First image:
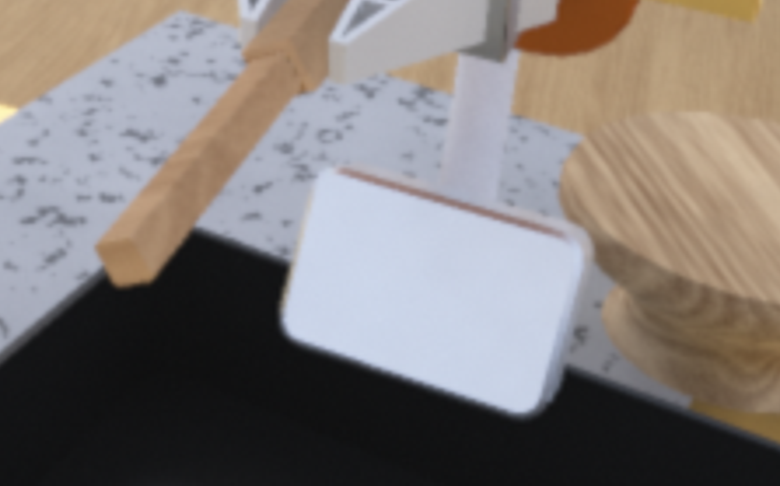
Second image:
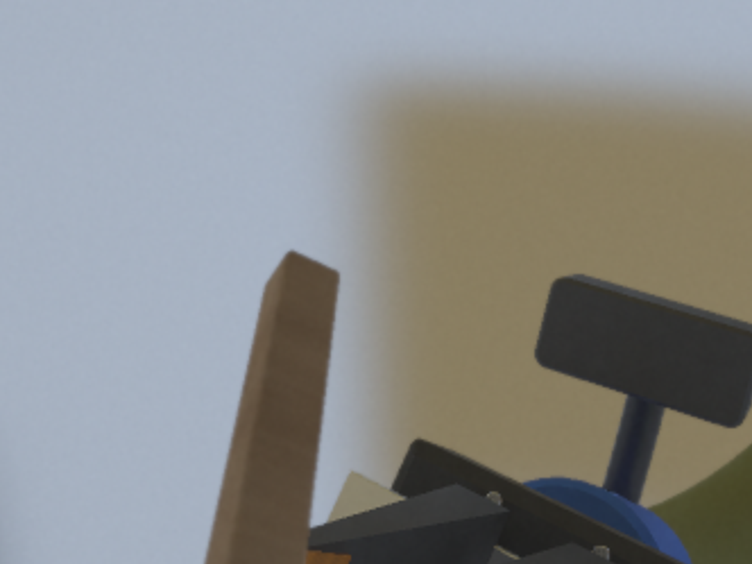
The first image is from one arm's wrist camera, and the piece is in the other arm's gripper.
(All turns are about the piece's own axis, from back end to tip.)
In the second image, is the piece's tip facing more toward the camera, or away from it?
Away
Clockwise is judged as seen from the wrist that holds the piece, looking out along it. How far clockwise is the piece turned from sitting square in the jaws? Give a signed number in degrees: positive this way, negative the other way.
31
